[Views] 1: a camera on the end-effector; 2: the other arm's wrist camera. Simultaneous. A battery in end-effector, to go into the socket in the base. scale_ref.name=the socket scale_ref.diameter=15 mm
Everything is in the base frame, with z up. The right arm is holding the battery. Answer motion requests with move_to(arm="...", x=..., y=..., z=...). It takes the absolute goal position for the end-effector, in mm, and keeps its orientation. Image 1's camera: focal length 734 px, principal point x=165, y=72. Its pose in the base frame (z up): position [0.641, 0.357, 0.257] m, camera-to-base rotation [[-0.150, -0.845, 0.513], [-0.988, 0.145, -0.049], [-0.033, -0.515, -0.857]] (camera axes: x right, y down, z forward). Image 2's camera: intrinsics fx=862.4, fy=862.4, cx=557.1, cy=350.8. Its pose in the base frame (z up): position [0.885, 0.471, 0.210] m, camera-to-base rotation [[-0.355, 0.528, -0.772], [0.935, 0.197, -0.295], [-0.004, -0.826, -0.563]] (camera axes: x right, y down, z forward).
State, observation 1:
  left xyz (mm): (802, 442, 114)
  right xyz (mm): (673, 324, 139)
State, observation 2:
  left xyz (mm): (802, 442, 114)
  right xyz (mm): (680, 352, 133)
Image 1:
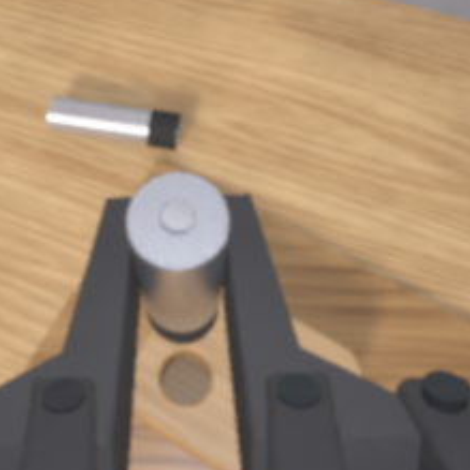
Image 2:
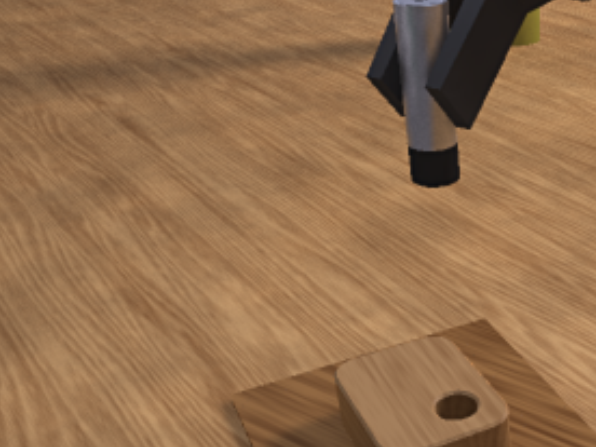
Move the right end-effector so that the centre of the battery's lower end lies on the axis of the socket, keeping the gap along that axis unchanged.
move_to(arm="right", x=680, y=352, z=133)
